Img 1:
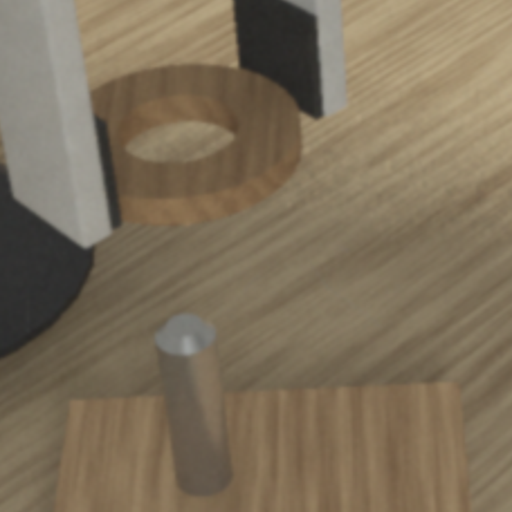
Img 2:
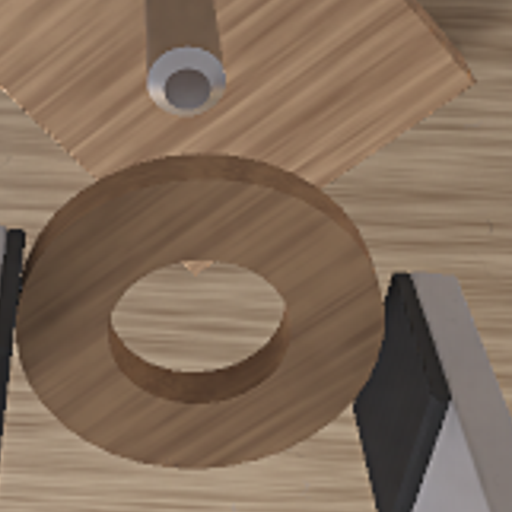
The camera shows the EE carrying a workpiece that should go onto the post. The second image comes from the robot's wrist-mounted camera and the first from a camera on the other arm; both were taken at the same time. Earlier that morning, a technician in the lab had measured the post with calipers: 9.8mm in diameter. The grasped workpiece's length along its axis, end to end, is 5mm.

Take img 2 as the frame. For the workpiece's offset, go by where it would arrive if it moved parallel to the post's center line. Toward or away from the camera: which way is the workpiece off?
Away from the camera
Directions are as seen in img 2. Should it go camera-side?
Yes.
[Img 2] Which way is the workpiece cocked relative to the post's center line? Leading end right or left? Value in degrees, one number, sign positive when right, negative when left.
-1
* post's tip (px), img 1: (184, 325)
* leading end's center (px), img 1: (181, 154)
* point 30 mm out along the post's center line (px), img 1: (163, 172)
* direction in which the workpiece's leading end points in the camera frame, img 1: [0.06, 0.80, 0.60]
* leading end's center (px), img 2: (196, 303)
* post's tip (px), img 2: (187, 89)
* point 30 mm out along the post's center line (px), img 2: (200, 229)
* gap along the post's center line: 35.6 mm
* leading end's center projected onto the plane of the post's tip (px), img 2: (181, 125)
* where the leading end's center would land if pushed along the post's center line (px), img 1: (204, 339)
